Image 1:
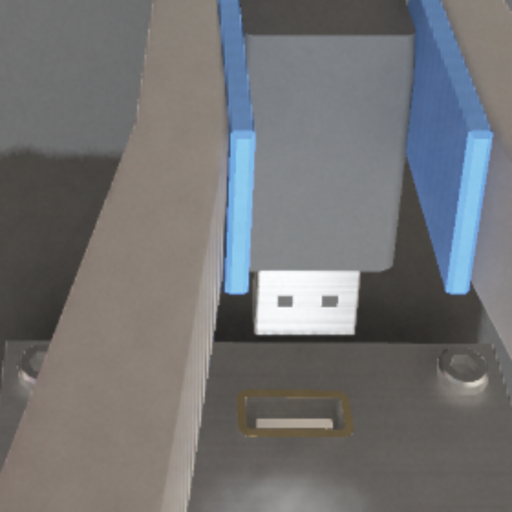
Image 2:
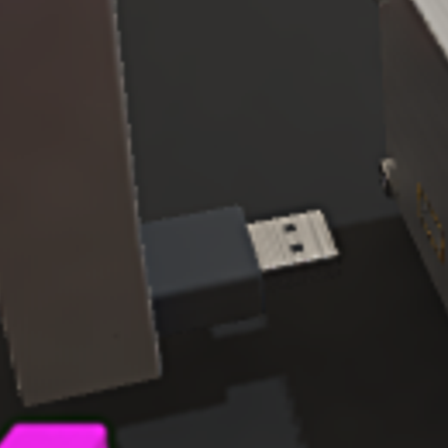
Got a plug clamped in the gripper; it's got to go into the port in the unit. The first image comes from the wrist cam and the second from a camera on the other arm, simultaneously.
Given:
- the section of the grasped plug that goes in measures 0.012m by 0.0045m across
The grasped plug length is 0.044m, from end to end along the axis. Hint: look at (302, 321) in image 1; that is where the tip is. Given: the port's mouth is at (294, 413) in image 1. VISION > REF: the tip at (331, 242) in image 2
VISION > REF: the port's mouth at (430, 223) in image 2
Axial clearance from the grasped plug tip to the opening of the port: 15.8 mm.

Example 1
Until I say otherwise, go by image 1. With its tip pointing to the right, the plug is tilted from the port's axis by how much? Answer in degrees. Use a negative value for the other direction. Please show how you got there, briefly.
Tip at (302, 321)
30 mm back along its center line: (317, 123)
If it were straight, that would be at (319, 123)
The difference has a component of 2.2 px to the left
At about 9.13 px/mm, that's 2.2 / 9.13 = 0.2 mm
Its tail end leans asin(0.2 / 30) = 0° that way
=> 0

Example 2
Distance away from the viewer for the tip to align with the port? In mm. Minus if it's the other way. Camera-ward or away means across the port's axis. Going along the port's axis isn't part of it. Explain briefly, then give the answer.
Image 1: tip at (302, 321), port at (294, 413)
Image 2: tip at (331, 242), port at (430, 223)
Let g be the gap along the axis, d the offset away from image 1's camera, and s the offset to the right in image 1
s ≈ 0.1 mm
In image 1 it looks 10.2 mm out along the axis: 0.64 g + 0.77 d = 10.2
In image 2 it looks 15.5 mm out along the axis: 0.98 g + 0.15 d + 0.14 s = 15.5
Solving: g = 15.8 mm, d = 0.1 mm
=> -0.1

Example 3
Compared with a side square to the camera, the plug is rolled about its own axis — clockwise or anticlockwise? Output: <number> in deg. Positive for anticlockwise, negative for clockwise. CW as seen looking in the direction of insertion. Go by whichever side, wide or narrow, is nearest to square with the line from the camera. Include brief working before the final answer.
Across its tip, its midline runs from (253, 321) to (351, 321)
Square to the camera, that would run from (253, 315) to (352, 328)
So it's rolled about 10° anticlockwise
=> 10

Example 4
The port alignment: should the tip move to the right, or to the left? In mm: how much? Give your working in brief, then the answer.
Tip at (302, 321), port at (294, 413)
Gap along the axis ≈ 15.8 mm
Pushed straight in, it lands at (294, 412)
Its miss has a component of 0.4 px to the right
Scale that way ≈ 7.97 px/mm
Offset = 0.4 / 7.97 = 0.1 mm
=> Left, 0.1 mm

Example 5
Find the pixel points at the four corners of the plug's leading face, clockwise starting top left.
(251, 307), (349, 307), (354, 336), (254, 336)

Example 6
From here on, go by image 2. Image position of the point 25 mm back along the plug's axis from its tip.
(166, 275)

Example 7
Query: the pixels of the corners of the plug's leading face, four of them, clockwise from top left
(321, 209), (339, 253), (341, 277), (323, 232)

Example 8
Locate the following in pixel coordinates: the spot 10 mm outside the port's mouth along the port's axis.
(368, 235)

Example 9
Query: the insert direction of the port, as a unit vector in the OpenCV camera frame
[0.96, -0.16, 0.24]

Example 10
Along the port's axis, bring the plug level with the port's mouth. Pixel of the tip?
(430, 223)

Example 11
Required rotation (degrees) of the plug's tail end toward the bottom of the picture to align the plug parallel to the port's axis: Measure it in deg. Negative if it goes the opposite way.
0
